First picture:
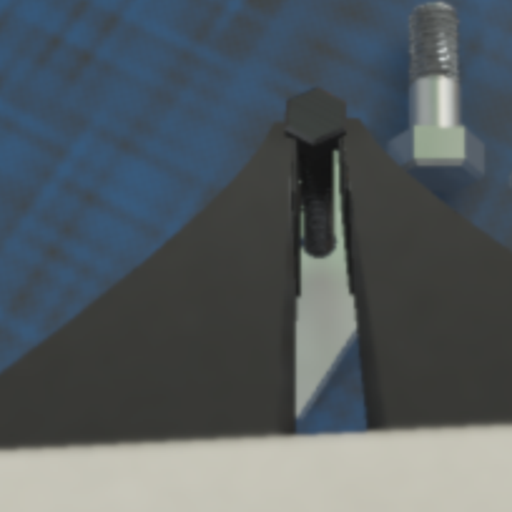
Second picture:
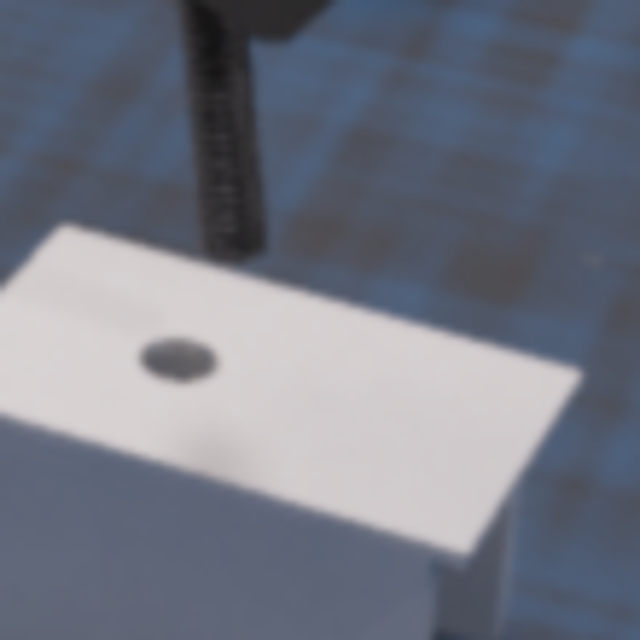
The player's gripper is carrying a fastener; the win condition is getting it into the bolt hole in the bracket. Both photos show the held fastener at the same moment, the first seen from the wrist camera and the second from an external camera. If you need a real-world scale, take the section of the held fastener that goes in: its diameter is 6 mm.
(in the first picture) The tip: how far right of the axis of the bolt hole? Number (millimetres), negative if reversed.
0
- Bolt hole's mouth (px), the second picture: (178, 360)
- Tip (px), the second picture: (235, 249)
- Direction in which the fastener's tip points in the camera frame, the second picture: [0.09, 0.89, 0.45]
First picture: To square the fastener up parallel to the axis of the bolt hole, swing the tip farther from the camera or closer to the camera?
Farther
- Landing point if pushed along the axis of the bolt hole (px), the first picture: (320, 261)
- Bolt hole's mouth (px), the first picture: (319, 241)
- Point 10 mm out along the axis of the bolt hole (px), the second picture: (186, 261)
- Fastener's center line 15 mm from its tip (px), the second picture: (220, 99)
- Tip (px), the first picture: (319, 244)
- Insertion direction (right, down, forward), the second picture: [-0.07, 0.90, 0.43]
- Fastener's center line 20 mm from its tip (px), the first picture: (317, 191)
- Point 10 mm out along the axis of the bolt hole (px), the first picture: (318, 225)
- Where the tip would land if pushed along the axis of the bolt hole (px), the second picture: (225, 356)
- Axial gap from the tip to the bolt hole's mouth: 11 mm
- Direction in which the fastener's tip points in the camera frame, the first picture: [0.00, 0.50, 0.87]
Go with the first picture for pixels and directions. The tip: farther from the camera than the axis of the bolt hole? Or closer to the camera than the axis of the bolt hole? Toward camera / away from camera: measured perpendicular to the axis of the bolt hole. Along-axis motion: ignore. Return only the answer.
Closer
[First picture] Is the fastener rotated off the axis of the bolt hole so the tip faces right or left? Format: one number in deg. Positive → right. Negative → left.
-1
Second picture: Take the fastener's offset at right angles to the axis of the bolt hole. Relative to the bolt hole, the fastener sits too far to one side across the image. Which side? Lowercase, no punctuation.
right
